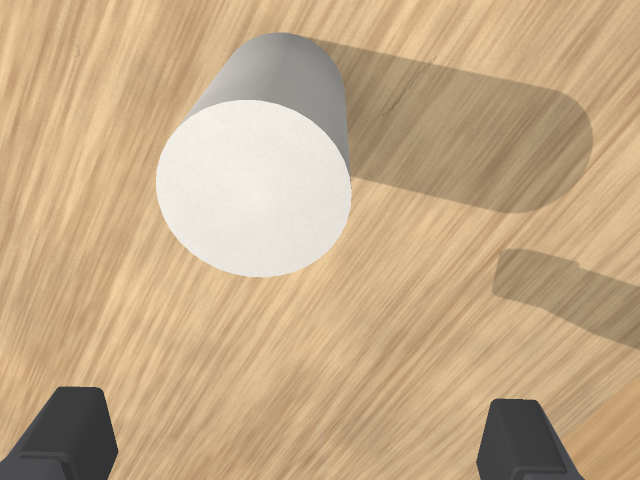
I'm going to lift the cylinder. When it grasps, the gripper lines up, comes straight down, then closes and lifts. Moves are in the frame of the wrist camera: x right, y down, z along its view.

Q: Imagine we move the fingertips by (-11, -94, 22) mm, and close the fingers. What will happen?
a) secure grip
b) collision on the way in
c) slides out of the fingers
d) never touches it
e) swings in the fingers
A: c

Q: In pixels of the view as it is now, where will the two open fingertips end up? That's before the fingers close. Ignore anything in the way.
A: (103, 51) and (419, 58)
